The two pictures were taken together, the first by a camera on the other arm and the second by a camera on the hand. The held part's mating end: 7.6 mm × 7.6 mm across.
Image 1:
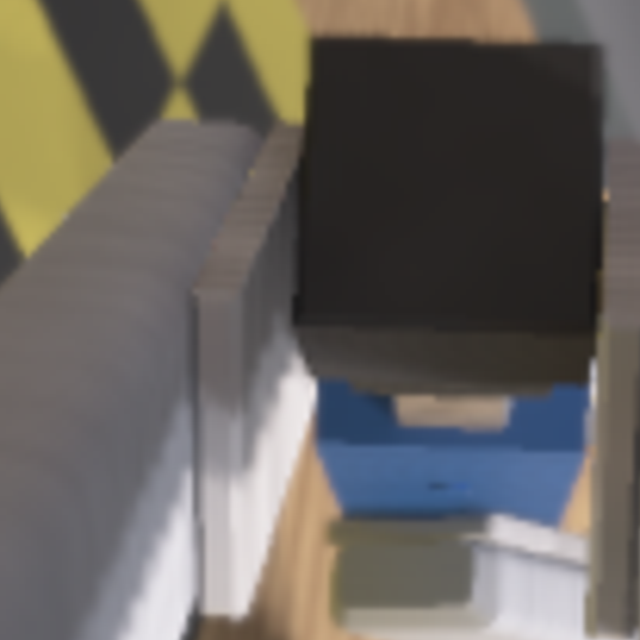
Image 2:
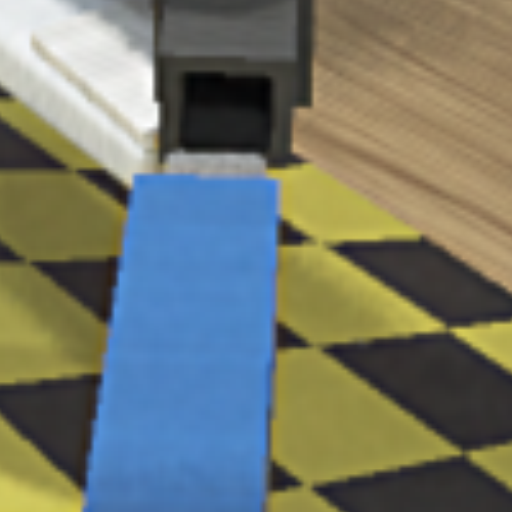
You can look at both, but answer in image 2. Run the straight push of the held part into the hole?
Yes. It's lined up and straight, so guide it straight in.

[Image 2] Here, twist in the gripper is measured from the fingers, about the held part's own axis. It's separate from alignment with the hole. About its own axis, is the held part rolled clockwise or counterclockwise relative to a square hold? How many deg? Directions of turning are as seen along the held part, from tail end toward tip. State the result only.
0°
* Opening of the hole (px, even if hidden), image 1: [453, 300]
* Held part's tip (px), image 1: [452, 339]
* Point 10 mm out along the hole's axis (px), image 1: [454, 338]
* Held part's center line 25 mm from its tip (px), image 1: [453, 411]
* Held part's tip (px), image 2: [216, 190]
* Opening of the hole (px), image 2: [224, 113]
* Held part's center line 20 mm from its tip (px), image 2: [198, 368]
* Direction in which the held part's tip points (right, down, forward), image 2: [0.02, -0.64, 0.77]
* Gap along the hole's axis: 10 mm
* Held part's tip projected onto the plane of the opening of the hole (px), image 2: [224, 114]
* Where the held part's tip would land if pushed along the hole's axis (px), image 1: [451, 300]

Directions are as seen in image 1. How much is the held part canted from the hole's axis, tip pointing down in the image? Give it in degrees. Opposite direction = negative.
0
